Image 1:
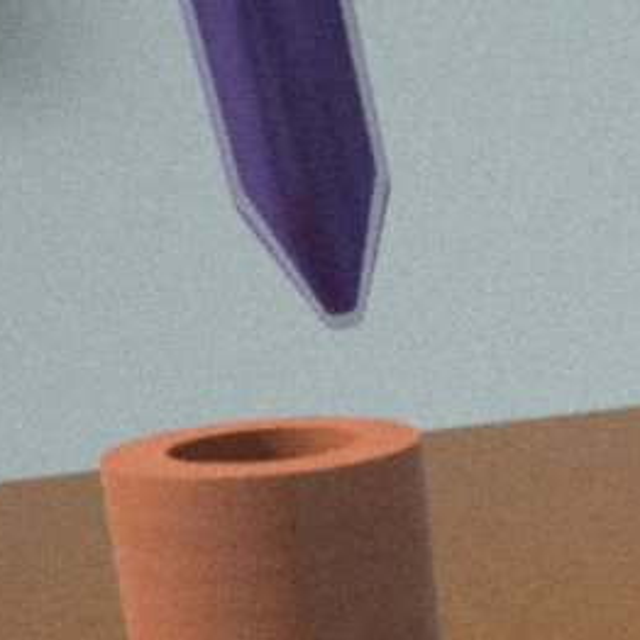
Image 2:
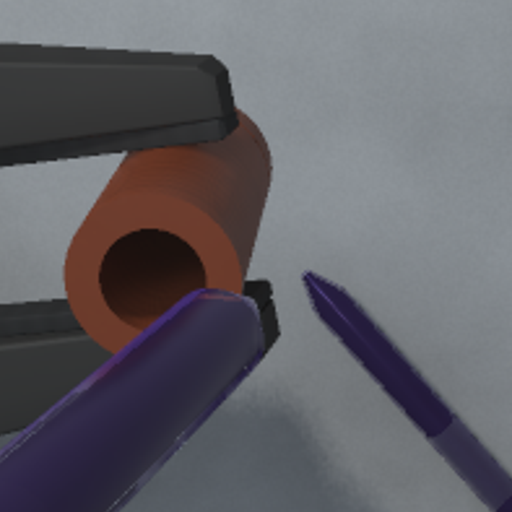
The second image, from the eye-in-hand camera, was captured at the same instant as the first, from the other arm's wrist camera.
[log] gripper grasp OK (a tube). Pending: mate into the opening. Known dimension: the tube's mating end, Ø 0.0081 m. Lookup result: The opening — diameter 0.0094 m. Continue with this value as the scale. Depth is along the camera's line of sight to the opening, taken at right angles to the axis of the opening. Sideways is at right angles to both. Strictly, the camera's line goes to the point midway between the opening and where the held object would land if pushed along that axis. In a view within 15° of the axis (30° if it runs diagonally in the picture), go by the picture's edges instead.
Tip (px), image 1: (344, 322)
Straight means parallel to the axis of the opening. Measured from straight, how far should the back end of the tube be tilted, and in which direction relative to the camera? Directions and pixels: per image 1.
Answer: 13°, away from the camera
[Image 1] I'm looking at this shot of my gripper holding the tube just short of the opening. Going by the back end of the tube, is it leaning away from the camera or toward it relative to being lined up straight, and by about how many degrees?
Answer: Toward the camera, 13°
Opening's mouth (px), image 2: (152, 281)
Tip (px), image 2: (246, 308)
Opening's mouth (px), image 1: (264, 444)
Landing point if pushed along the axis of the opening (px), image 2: (250, 289)
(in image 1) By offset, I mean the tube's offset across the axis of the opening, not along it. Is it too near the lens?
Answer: No
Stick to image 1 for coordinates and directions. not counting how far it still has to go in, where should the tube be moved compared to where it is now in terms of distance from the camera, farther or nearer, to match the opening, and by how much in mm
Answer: nearer, 7 mm
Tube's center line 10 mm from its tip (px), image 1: (300, 141)
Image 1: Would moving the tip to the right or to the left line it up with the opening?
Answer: Left
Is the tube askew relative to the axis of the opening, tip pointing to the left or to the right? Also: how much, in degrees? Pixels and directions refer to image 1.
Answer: 7 deg right
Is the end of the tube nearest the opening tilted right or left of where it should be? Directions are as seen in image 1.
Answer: right
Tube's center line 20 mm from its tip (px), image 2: (155, 392)
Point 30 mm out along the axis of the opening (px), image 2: (96, 410)
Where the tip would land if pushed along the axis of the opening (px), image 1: (354, 414)
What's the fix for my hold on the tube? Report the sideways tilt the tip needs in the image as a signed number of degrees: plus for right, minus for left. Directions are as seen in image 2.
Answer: -14°
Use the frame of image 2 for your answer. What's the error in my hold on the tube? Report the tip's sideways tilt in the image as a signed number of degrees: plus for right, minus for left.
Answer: 14°
